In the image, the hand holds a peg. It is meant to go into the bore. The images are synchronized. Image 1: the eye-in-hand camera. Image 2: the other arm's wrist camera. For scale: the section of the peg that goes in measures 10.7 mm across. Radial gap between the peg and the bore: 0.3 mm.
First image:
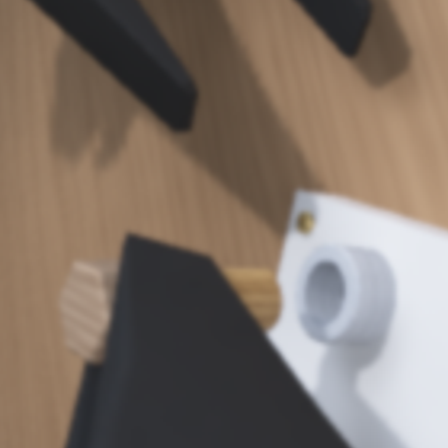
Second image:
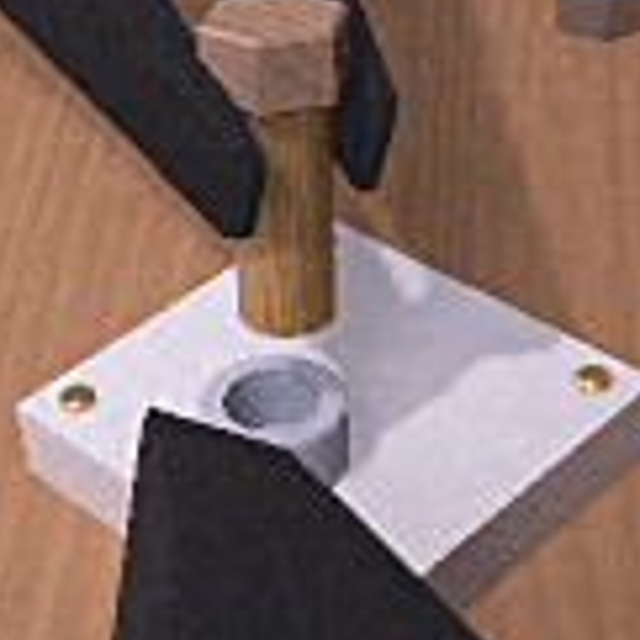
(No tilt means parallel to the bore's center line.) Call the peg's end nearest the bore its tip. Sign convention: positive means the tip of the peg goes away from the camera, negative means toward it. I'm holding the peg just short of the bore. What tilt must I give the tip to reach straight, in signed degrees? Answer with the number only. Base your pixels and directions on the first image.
-3
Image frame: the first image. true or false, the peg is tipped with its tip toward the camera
false
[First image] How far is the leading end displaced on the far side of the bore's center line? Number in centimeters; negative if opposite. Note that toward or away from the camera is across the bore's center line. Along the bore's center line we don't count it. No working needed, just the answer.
0.17
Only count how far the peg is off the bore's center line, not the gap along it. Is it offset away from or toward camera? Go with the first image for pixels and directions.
Away
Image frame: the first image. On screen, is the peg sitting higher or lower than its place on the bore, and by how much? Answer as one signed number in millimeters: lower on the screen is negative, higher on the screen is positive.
-2.1 mm
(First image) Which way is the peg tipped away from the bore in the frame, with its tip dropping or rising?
rising
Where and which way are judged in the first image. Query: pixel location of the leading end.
[262, 300]
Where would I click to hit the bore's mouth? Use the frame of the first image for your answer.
[324, 292]
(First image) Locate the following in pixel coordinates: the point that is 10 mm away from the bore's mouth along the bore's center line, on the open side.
[277, 288]
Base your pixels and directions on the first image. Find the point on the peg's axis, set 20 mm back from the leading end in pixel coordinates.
[161, 306]
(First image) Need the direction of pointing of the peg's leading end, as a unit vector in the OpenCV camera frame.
[0.80, -0.01, 0.60]
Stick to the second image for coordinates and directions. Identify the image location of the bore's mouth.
[271, 399]
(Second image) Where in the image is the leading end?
[287, 312]
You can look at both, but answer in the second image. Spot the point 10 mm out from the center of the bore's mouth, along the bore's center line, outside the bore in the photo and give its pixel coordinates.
[265, 330]
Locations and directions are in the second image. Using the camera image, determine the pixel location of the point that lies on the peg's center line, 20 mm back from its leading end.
[279, 144]
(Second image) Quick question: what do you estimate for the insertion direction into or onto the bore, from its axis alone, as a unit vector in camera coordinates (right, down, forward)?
[0.05, 0.71, 0.70]
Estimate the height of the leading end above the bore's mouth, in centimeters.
1.16
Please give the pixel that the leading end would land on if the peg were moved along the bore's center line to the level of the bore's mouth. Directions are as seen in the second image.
[293, 393]
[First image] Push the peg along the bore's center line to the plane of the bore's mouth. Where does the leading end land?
[317, 304]
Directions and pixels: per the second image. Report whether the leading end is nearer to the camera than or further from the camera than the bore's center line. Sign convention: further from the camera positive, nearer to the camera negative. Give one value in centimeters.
0.08
